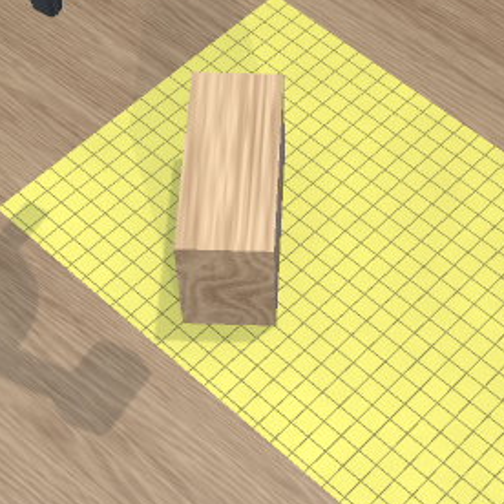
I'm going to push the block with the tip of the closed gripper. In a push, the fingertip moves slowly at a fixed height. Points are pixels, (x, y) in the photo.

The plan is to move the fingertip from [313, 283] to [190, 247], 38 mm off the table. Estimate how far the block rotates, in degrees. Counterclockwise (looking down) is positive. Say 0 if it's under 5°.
-40
